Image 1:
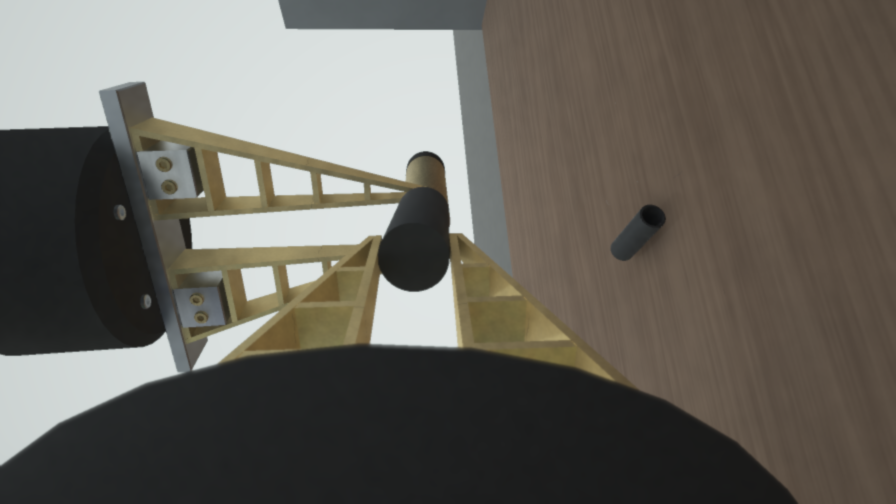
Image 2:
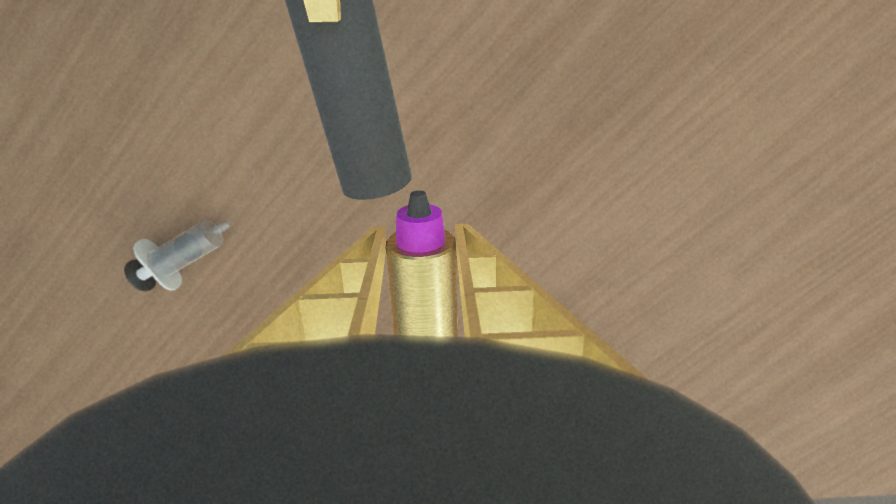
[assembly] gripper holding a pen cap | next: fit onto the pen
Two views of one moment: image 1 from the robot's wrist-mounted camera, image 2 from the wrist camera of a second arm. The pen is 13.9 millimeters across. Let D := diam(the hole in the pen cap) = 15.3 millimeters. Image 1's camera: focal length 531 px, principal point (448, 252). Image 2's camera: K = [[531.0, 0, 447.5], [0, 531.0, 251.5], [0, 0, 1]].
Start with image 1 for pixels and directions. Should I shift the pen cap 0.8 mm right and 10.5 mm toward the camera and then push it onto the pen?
Not yet. That move goes the wrong way. Swing the pen cap's tail end 2.4 deg right and 8.2 deg away from the camera, pivoting on its leading end. Move the pen cap 0.8 mm right and 10.5 mm away from the camera. Then guide it straight on.
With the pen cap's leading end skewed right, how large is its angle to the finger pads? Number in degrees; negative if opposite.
2.1
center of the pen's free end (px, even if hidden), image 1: (425, 235)
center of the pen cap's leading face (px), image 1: (423, 212)
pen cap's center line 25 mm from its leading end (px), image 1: (419, 229)
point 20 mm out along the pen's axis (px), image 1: (425, 258)
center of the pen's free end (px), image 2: (418, 193)
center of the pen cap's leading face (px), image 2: (377, 183)
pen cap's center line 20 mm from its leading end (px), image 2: (358, 109)
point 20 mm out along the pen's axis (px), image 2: (413, 119)
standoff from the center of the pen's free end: 3.3 mm
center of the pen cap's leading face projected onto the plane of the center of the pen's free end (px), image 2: (378, 195)
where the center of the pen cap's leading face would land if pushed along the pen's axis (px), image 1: (423, 209)
